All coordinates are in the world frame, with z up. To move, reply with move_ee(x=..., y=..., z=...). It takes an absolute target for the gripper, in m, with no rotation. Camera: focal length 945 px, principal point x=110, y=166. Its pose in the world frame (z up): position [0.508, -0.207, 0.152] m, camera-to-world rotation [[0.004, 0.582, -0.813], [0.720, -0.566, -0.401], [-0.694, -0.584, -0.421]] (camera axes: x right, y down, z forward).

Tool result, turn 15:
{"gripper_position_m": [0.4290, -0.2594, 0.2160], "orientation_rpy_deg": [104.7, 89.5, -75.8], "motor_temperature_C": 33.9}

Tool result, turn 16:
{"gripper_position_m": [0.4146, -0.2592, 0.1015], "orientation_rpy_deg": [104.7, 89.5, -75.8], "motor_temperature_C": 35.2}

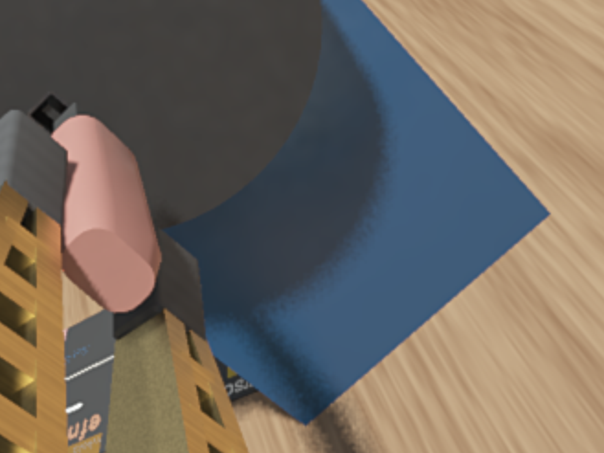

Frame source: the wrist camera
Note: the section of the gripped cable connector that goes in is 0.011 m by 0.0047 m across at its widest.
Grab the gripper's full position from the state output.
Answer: [0.4146, -0.2592, 0.1015]

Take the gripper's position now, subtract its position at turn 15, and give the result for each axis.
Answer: [-0.0144, 0.0002, -0.1145]

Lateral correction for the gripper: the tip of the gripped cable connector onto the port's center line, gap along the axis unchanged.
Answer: move_ee(x=0.4155, y=-0.2626, z=0.1013)

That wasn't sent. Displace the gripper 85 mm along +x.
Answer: move_ee(x=0.4996, y=-0.2592, z=0.1015)
